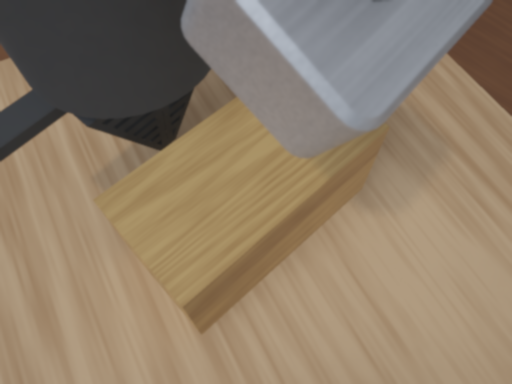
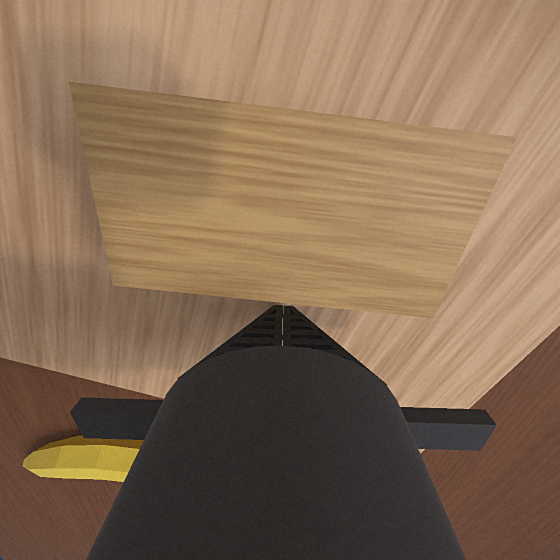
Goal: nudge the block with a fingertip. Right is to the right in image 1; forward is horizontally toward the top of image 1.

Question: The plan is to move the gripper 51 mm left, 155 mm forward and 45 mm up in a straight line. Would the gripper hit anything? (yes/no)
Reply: no
